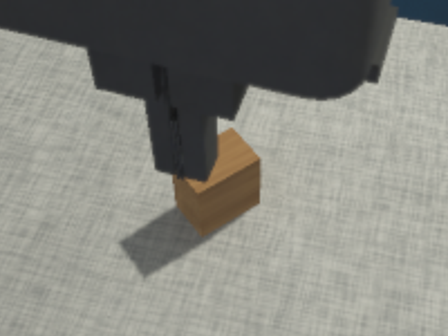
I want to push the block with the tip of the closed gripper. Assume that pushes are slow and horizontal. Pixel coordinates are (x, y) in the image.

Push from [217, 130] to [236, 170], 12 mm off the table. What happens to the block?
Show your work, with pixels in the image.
In the image, it goes mostly down.
The center of mass is at [216, 182]. Projected to the push's height, it's at [217, 188].
The push's line passes right of the center of mass.
Pushing down, right of the center of mass, turns it clockwise.
Answer: It slides, and turns clockwise by about 35° (seen from above).
